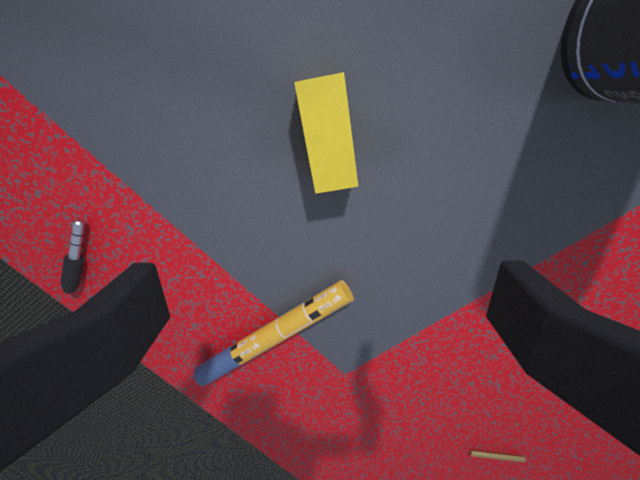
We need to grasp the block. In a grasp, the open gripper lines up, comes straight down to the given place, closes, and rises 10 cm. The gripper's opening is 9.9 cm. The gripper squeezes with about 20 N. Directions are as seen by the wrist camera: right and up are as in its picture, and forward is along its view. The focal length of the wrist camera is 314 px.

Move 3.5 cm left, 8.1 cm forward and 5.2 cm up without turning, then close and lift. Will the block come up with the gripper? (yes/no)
no

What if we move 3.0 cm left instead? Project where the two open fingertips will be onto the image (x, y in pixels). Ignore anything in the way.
(63, 292) and (390, 291)

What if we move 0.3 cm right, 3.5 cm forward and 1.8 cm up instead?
(212, 234) and (452, 232)

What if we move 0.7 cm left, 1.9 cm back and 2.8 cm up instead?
(95, 189) and (505, 185)

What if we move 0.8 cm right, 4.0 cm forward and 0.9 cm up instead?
(228, 254) and (460, 253)

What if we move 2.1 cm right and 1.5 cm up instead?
(233, 244) and (563, 241)
